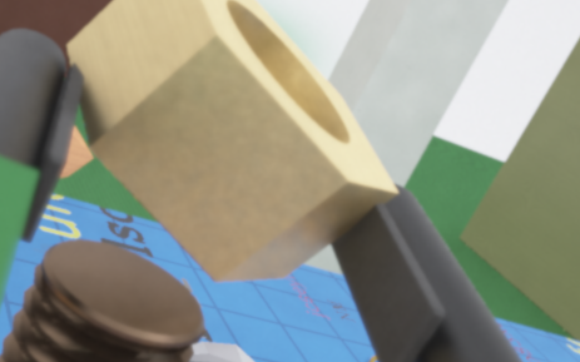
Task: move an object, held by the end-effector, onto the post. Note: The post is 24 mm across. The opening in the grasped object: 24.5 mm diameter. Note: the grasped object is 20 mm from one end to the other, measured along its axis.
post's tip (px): (127, 284)
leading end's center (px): (175, 165)
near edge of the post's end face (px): (111, 319)
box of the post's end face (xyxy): [49, 239, 202, 335]
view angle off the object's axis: 71 degrees
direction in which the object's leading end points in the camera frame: [-0.71, 0.61, 0.34]
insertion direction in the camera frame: [-0.40, 0.87, 0.30]
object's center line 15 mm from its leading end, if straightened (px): (222, 68)
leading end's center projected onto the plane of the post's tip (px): (134, 251)
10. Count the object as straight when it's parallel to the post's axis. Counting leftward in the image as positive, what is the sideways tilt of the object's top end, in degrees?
-23°
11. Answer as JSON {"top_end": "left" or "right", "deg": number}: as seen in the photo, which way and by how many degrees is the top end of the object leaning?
{"top_end": "right", "deg": 23}
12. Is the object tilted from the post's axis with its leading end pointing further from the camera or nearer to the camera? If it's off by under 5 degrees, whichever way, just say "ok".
ok
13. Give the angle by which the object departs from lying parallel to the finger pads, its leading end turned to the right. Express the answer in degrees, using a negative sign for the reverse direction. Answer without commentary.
-22
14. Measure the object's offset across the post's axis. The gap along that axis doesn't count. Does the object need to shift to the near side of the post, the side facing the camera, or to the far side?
near
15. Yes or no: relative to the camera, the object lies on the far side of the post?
Yes
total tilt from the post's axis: 24 degrees
